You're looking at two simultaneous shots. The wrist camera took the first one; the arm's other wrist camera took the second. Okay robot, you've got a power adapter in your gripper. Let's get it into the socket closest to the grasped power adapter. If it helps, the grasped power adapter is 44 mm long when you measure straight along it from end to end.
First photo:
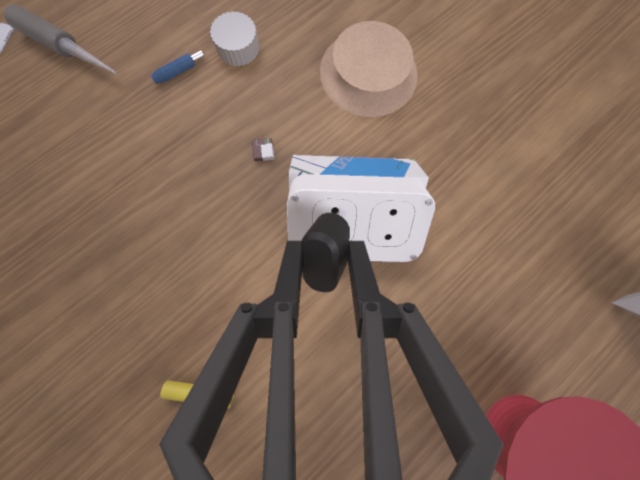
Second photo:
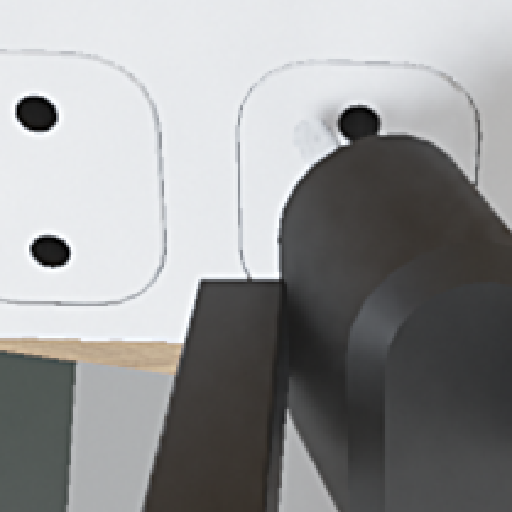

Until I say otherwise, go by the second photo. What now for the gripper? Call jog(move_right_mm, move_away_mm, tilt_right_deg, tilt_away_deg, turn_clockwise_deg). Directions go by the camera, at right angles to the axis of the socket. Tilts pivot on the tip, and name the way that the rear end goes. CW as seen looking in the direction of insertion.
jog(5.4, 0.0, -21, 1, 2)
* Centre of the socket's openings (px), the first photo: (334, 223)
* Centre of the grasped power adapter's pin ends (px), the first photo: (342, 225)
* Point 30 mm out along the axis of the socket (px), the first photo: (336, 251)
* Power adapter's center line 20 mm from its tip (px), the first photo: (332, 242)
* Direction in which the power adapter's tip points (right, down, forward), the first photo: [0.35, -0.53, 0.77]
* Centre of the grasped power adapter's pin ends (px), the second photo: (311, 203)
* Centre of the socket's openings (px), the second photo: (356, 194)
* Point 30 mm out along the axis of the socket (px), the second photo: (353, 348)
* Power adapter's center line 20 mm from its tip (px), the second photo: (370, 296)
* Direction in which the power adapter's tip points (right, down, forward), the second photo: [-0.35, -0.53, 0.77]
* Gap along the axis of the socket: 2.4 mm
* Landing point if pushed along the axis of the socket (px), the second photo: (311, 192)
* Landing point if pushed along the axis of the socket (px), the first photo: (342, 223)
